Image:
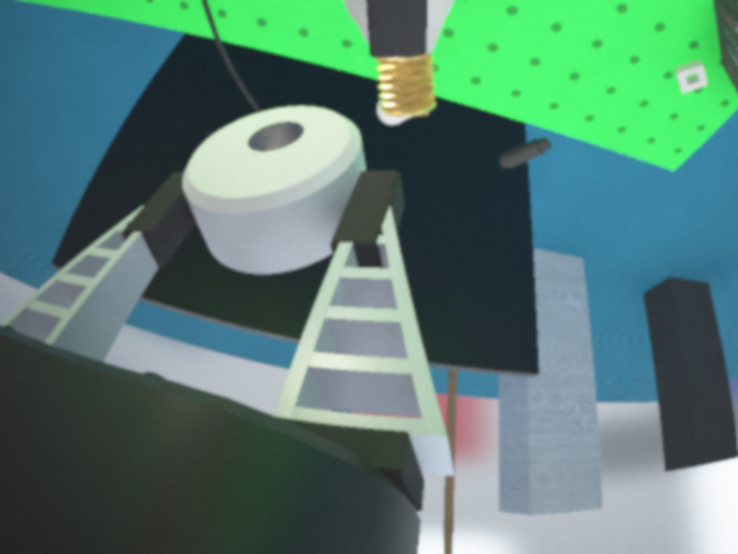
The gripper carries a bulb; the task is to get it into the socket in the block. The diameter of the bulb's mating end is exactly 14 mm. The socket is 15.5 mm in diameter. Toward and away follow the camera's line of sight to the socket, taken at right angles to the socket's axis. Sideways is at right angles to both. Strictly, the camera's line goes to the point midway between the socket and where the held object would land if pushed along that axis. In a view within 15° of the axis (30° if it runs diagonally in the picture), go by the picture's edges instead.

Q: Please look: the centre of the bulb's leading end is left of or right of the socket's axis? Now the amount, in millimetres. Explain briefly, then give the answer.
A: Leading end at (408, 108), socket at (275, 135)
Gap along the axis ≈ 4.0 mm
Pushed straight in, it lands at (409, 122)
Its miss has a component of 135.2 px right
Scale that way ≈ 3.95 px/mm
Offset = 135.2 / 3.95 = 34.2 mm
So: 34.2 mm right

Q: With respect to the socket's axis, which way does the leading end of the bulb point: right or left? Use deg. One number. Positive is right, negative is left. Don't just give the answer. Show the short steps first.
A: Leading end at (408, 108)
10 mm back along its center line: (405, 68)
If it were straight, that would be at (405, 70)
The difference has a component of 0.9 px right
At about 4.18 px/mm, that's 0.9 / 4.18 = 0.2 mm
Its back end leans asin(0.2 / 10) = 1° that way, so its leading end points left
So: -1

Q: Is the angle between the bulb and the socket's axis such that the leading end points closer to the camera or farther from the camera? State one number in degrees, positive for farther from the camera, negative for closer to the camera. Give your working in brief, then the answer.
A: If it were straight, the bulb would be seen about 64° from end-on
It's seen about 73° from end-on
Its back end leans 73 - 64 = 9° farther from the camera, so its leading end points closer to the camera
So: -9

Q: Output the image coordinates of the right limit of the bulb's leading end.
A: (434, 104)

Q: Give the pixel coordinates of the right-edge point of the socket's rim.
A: (304, 129)

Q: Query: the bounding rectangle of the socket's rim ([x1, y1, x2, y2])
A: [247, 121, 304, 151]

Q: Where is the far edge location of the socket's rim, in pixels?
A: (276, 122)

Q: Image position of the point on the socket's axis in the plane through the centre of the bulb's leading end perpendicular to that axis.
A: (272, 121)
